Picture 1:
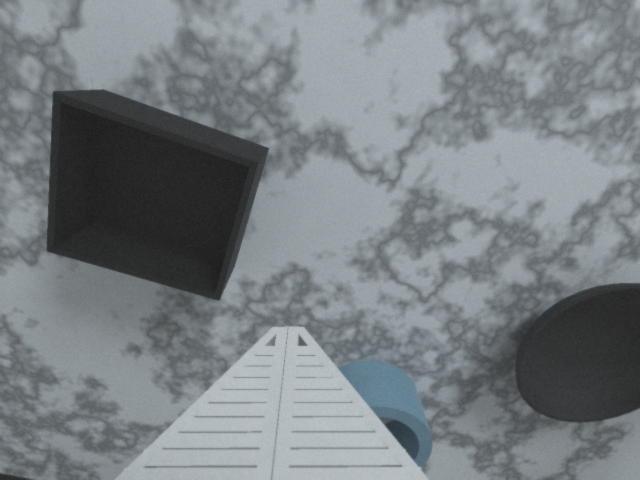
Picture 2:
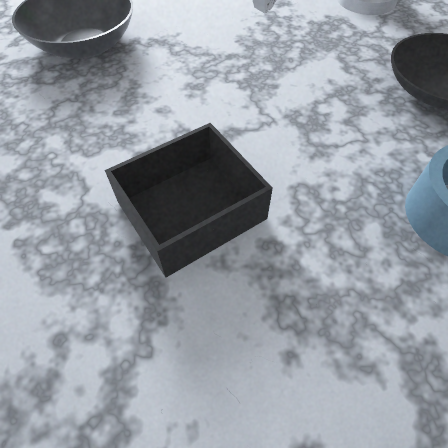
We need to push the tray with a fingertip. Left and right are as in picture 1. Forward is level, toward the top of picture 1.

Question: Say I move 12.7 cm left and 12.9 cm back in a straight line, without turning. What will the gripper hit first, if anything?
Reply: Nothing
